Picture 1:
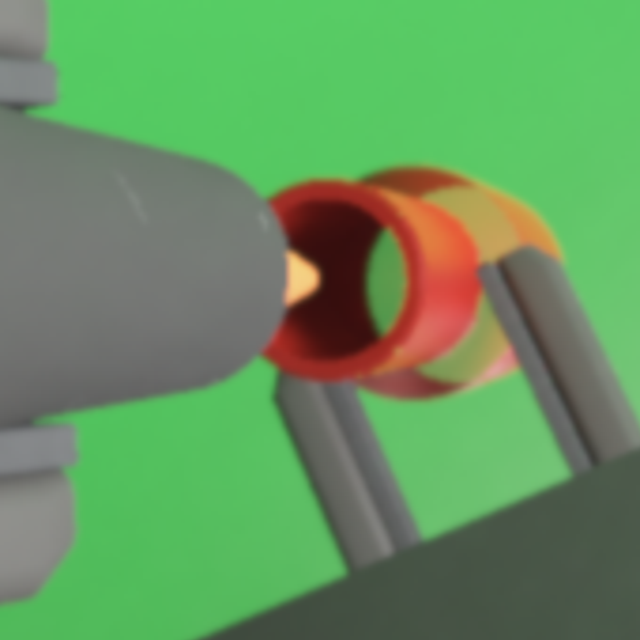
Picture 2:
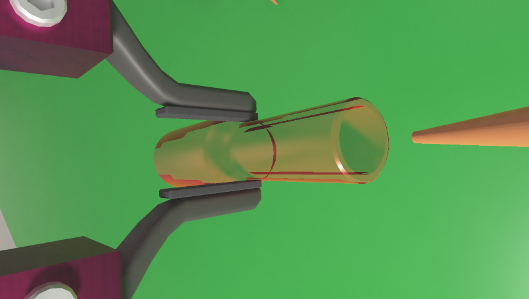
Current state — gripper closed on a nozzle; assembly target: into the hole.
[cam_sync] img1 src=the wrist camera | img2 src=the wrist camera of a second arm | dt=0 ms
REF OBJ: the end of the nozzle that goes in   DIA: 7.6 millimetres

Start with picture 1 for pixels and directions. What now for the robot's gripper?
It's lined up and straight, so guide it straight in.
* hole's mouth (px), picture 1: (324, 279)
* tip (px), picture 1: (304, 278)
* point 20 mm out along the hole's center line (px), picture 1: (254, 277)
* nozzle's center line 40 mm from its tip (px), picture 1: (109, 271)
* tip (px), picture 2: (414, 137)
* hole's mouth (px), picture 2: (363, 140)
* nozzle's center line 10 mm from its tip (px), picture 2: (504, 129)
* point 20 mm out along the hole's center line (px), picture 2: (524, 123)
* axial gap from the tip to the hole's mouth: 8.3 mm
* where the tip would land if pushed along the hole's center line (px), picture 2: (363, 142)
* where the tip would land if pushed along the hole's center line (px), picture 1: (330, 279)
